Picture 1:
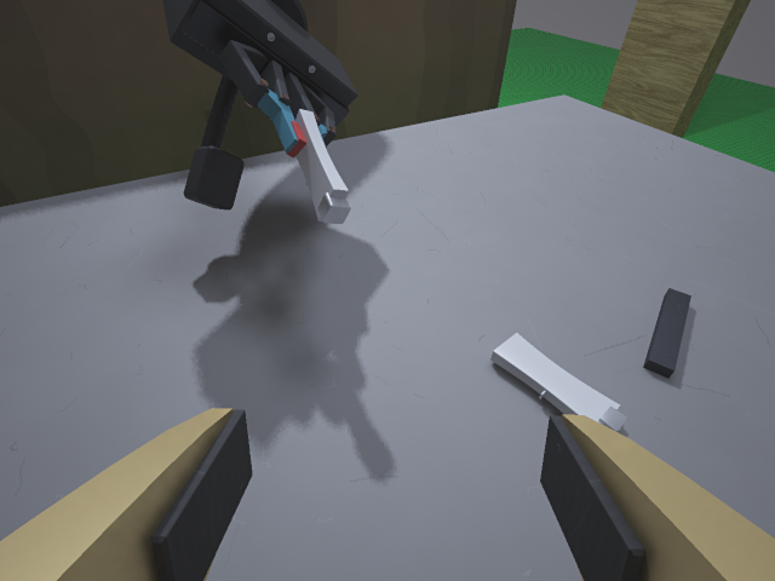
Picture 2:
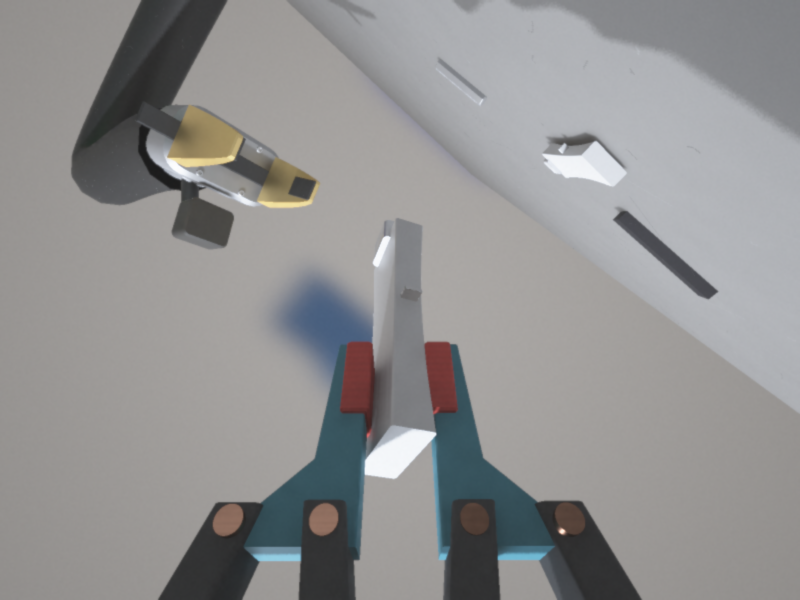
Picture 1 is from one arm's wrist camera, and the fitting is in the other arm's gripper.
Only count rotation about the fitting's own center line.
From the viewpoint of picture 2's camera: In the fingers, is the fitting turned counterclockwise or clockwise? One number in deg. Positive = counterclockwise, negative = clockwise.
-20

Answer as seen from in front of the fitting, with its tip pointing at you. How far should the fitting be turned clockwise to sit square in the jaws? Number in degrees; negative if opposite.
20
